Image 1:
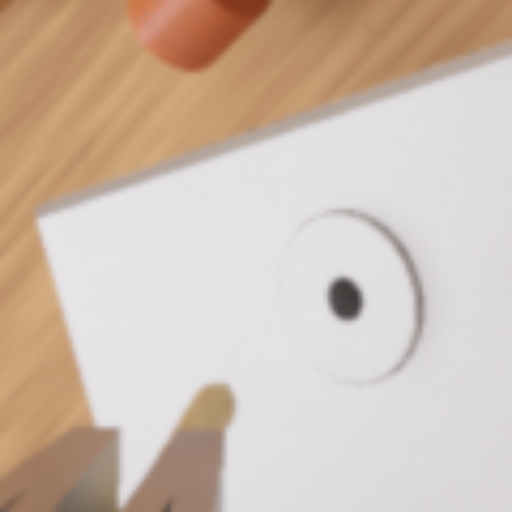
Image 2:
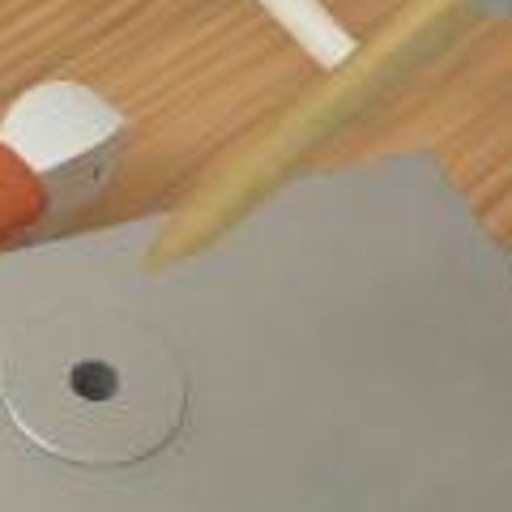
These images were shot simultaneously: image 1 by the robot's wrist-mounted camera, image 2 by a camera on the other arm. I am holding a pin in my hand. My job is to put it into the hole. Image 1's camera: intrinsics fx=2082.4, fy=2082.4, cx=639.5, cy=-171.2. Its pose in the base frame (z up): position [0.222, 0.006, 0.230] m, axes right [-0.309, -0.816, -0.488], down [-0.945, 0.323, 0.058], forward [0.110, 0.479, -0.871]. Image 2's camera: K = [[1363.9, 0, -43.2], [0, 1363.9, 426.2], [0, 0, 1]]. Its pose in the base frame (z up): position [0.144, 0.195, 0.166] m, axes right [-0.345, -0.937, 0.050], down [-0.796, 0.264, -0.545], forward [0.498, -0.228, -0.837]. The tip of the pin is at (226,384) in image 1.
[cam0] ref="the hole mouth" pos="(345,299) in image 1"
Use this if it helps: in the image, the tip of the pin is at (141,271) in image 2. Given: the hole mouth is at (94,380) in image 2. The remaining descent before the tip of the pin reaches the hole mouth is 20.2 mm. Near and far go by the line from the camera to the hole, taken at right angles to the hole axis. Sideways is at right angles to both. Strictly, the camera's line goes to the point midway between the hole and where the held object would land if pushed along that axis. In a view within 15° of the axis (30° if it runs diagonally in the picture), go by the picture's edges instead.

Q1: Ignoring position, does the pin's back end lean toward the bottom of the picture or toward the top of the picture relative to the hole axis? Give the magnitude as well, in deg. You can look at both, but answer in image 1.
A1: 12° down
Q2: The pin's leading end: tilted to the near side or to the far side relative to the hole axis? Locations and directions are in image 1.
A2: far side
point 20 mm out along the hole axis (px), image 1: (218,351)
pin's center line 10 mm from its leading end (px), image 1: (207,417)
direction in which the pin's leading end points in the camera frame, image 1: [-0.03, -0.04, 1.00]
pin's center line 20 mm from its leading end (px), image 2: (316,121)
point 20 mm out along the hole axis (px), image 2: (126,245)
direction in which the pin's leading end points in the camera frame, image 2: [-0.55, 0.48, 0.68]
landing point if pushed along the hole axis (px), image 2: (107,406)
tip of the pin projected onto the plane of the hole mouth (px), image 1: (353,328)
